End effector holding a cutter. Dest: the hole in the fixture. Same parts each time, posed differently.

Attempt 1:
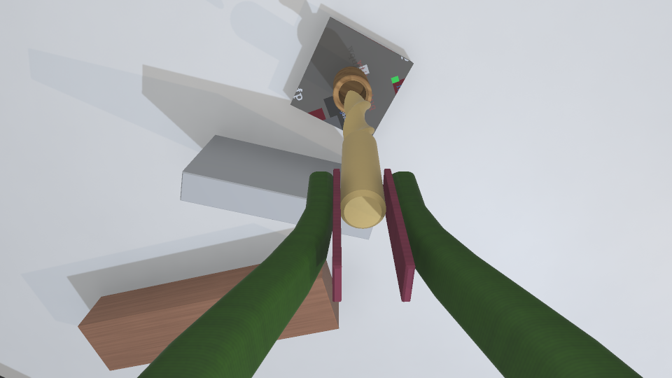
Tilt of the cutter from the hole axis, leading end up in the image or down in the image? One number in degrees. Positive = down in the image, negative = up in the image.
-4
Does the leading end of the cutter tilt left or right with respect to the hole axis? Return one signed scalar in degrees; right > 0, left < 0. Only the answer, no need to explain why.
2
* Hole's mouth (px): (352, 95)
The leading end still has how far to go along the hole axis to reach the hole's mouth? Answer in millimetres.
Unclear from nearly end-on: probably 4 to 26 mm. A look from the side would help.

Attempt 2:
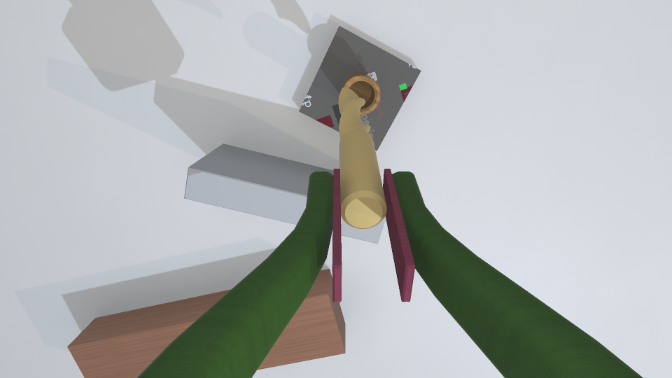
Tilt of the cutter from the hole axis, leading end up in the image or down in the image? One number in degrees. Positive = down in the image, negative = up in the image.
-13
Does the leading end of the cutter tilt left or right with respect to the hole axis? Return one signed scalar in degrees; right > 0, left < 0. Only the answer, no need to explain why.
-1
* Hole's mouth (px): (361, 95)
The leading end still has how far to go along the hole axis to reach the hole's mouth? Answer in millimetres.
Unclear from nearly end-on: probably 6 to 28 mm. A look from the side would help.

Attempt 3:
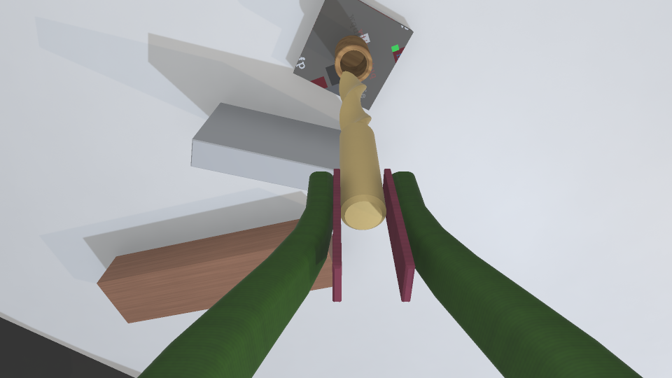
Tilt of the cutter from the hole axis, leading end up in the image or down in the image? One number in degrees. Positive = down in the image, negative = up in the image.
-5
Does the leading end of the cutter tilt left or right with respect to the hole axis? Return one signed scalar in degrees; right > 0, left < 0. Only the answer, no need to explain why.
0
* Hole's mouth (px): (353, 64)
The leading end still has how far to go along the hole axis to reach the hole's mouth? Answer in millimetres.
Unclear from nearly end-on: probably 20 to 43 mm. A look from the side would help.

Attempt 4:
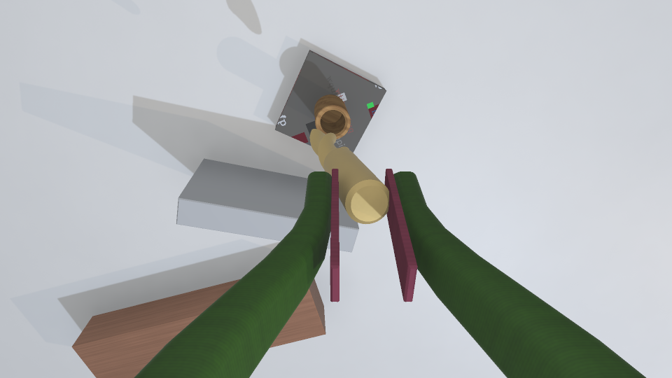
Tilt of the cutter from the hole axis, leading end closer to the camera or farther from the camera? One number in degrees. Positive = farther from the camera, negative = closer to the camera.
7
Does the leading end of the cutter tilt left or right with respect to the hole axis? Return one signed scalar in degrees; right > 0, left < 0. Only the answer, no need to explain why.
-7
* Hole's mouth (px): (332, 122)
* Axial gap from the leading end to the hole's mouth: 28 mm

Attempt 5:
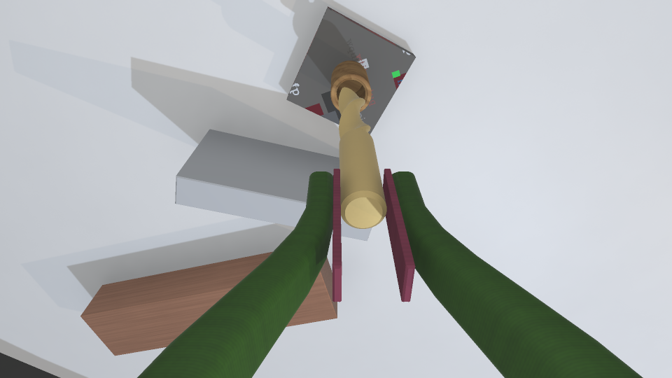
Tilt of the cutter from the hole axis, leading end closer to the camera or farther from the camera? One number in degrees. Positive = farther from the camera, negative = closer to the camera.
0
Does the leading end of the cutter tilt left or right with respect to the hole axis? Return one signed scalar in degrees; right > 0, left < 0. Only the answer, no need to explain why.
0
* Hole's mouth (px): (351, 94)
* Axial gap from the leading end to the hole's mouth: 3 mm

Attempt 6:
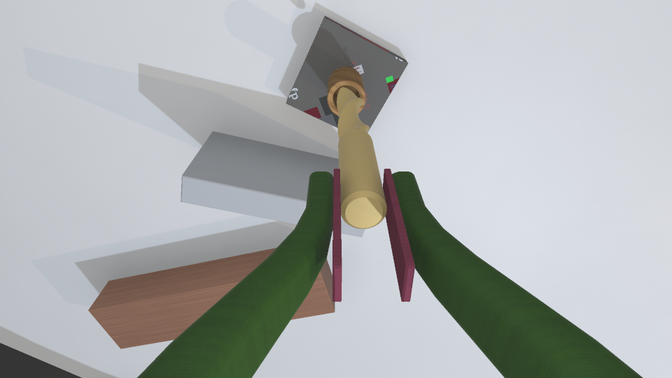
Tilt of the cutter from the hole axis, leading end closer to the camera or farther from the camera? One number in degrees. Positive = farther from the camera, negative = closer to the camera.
0
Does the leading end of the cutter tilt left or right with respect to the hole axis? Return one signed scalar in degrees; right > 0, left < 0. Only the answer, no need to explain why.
-1
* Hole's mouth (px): (346, 99)
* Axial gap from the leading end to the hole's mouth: 14 mm

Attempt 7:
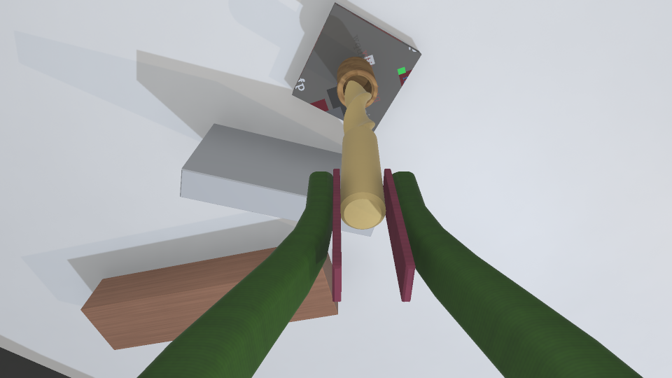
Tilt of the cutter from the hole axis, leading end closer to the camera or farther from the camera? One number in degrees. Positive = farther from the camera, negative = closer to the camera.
-2
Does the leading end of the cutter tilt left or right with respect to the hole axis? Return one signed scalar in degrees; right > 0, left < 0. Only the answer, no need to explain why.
2
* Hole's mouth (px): (357, 90)
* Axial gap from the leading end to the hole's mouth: 5 mm

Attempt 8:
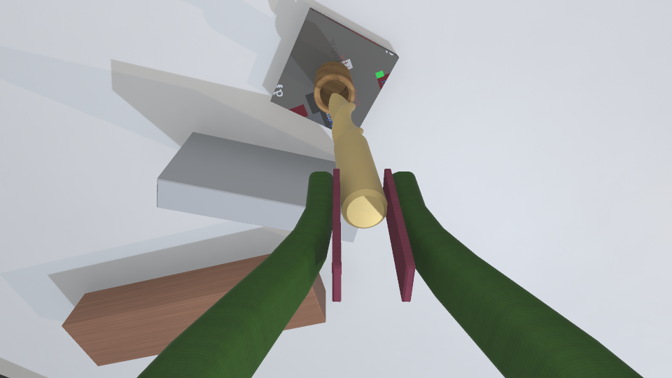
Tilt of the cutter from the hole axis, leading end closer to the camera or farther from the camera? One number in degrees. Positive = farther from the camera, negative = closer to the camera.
1
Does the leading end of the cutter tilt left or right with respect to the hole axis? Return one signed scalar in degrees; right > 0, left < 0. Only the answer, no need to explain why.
-2
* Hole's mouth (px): (334, 95)
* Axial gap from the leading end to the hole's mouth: 3 mm
